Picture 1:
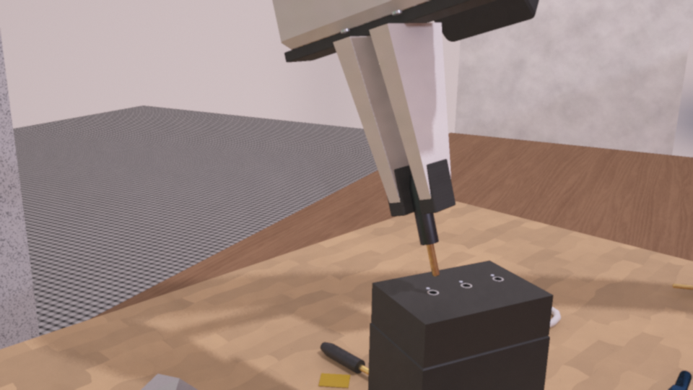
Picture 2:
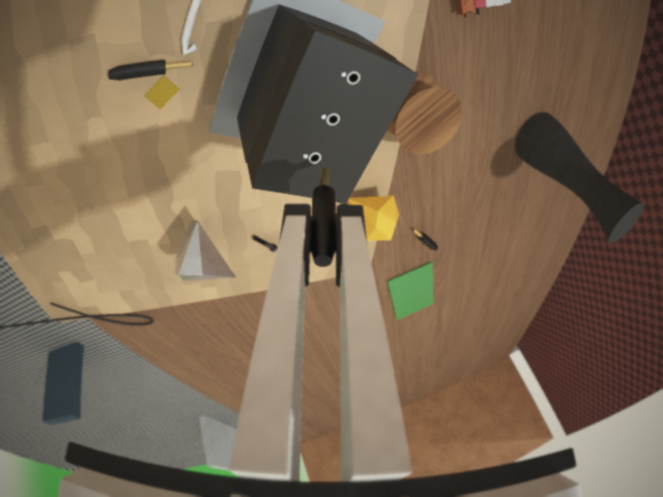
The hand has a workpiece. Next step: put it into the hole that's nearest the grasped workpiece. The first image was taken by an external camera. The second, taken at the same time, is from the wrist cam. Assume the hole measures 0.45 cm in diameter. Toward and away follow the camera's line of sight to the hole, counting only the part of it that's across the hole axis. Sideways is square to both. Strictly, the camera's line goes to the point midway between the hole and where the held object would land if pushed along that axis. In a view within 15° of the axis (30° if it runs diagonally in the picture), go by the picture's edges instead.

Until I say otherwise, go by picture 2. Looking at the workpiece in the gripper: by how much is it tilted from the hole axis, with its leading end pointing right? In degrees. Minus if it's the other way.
15
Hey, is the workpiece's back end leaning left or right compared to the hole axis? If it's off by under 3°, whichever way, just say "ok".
left
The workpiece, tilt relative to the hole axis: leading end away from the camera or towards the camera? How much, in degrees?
7° away
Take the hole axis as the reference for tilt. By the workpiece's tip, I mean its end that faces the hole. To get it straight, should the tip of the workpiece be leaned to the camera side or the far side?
Lean it 7° to the camera side.
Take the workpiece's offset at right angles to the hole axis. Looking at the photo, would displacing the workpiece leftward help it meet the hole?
Yes
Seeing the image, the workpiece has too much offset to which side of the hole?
The right
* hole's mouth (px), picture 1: (433, 292)
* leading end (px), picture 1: (436, 275)
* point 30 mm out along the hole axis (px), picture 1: (436, 239)
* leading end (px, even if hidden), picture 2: (324, 170)
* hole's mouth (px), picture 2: (314, 158)
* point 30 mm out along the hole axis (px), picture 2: (333, 195)
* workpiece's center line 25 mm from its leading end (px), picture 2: (323, 204)
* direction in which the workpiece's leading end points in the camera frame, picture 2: [0.00, -0.73, 0.68]
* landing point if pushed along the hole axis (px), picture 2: (318, 158)
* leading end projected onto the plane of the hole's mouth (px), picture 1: (435, 293)
